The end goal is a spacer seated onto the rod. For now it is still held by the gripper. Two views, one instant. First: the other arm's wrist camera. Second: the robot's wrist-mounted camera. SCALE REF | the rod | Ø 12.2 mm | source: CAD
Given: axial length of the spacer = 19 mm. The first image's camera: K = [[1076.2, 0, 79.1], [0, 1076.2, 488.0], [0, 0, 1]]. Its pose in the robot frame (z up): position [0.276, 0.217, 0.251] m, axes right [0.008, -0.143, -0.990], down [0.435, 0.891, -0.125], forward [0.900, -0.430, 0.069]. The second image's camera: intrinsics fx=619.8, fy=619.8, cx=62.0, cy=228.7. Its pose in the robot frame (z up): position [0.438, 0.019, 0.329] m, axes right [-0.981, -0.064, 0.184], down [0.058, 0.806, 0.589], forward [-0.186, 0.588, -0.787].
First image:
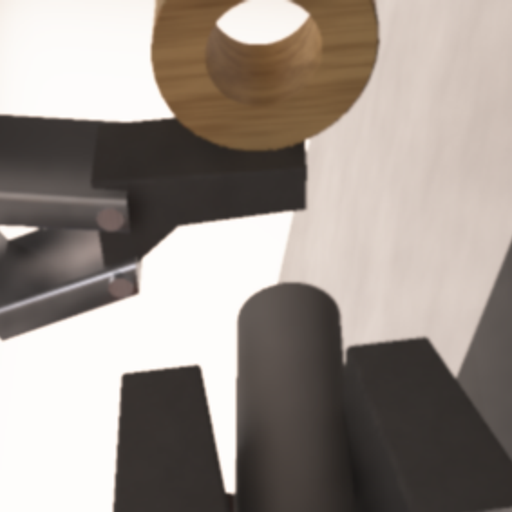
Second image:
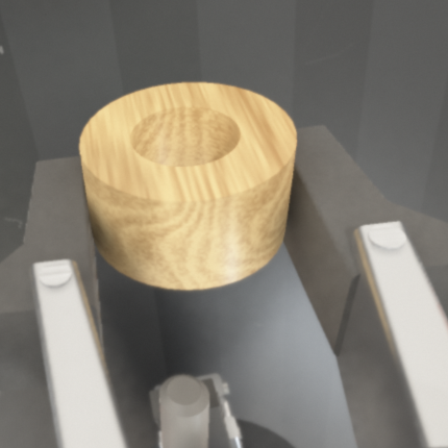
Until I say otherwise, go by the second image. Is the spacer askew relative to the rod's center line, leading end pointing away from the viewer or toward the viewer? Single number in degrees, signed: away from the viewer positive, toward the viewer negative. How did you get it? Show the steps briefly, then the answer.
If it were straight, the spacer would be seen about 49° from end-on
It's seen about 49° from end-on
Its rear end leans 49 - 49 = 0°
Answer: 0
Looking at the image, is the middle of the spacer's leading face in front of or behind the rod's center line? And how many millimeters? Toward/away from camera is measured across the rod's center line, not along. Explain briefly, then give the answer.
The second image: leading end at (185, 221), rod at (184, 390)
The first image: leading end at (263, 54), rod at (287, 309)
Let g be the gap along the axis, d the offset away from the second image's camera, and s the offset to the right in the second image
s ≈ 0.6 mm
In the second image it looks 30.0 mm out along the axis: 0.56 g + 0.83 d = 30.0
In the first image it looks -2.5 mm across the axis (right is positive): 0.99 d - 0.14 s = -2.5
Solving: g = 57.2 mm, d = -2.4 mm
Answer: in front, 2.4 mm
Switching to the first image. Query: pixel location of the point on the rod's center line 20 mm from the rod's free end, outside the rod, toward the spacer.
(284, 205)
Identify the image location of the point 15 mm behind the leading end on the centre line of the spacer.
(262, 4)
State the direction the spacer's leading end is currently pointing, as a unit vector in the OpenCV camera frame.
[-0.10, 0.78, -0.61]
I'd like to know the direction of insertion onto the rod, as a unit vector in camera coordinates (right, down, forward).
[-0.10, 0.79, -0.61]
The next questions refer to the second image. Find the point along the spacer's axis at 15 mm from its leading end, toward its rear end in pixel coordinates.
(184, 153)
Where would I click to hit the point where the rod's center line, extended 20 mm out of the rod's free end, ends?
(183, 339)
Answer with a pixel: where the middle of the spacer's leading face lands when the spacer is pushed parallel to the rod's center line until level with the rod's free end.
(186, 399)
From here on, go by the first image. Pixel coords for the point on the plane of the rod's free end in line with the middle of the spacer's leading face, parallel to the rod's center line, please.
(266, 309)
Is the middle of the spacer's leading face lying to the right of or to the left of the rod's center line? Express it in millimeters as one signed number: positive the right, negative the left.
-2.5
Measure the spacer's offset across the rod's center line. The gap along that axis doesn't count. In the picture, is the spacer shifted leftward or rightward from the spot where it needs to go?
It's shifted leftward.
